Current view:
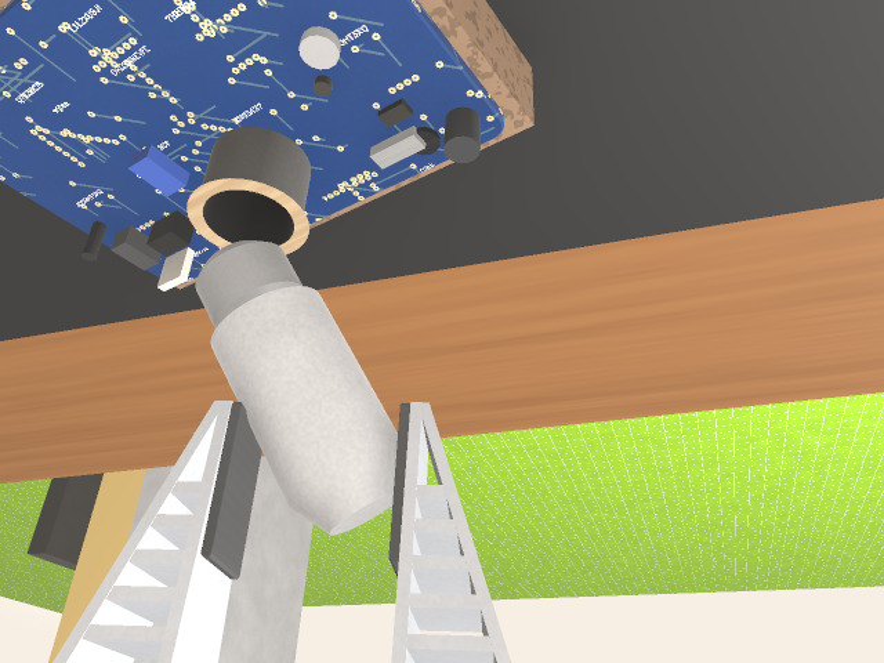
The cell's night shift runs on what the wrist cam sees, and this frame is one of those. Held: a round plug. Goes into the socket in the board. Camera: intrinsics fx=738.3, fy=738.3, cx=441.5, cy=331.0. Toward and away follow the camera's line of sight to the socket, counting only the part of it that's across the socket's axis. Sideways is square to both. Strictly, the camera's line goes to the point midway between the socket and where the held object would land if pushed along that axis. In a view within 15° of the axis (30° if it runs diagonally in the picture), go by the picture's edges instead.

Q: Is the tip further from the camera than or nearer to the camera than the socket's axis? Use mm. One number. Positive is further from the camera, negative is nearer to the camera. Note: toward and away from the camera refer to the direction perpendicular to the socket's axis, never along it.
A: -1.3
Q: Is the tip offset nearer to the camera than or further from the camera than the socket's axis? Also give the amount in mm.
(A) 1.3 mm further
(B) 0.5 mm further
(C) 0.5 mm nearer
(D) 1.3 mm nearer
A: D
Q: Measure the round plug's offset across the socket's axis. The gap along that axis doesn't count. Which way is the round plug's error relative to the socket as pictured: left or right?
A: Left
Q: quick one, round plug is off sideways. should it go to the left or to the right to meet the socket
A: to the right
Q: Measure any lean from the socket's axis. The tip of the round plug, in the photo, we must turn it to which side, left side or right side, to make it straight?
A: right
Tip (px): (235, 261)
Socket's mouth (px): (249, 220)
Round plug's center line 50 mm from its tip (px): (361, 501)
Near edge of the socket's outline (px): (255, 192)
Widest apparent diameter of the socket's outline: 93 px
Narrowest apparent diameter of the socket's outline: 56 px
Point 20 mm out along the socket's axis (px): (229, 306)
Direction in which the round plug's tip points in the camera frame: [-0.50, -0.81, 0.32]
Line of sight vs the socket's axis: 52°
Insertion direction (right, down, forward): [0.04, -0.85, 0.53]
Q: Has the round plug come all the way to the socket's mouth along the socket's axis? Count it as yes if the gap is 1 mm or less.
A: No
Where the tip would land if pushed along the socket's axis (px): (246, 215)
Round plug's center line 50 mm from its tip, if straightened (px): (172, 531)
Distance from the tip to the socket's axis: 1.5 mm
